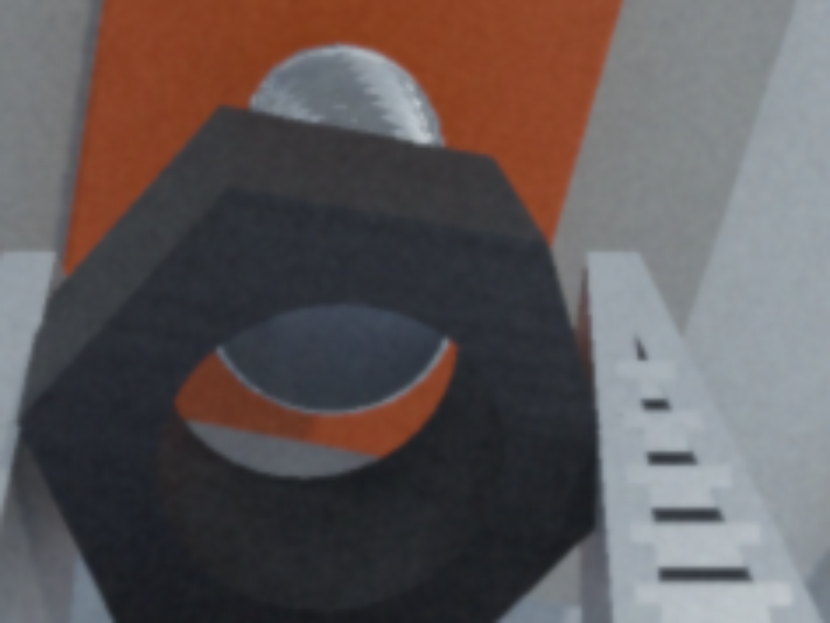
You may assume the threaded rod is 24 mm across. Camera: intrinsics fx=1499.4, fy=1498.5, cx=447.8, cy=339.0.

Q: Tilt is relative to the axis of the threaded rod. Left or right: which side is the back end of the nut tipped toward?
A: Right
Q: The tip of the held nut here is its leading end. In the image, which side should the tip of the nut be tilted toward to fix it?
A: Right
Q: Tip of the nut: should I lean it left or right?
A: Right.
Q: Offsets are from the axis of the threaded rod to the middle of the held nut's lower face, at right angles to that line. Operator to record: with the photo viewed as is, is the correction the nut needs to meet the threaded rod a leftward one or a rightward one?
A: Rightward
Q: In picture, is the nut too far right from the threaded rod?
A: No
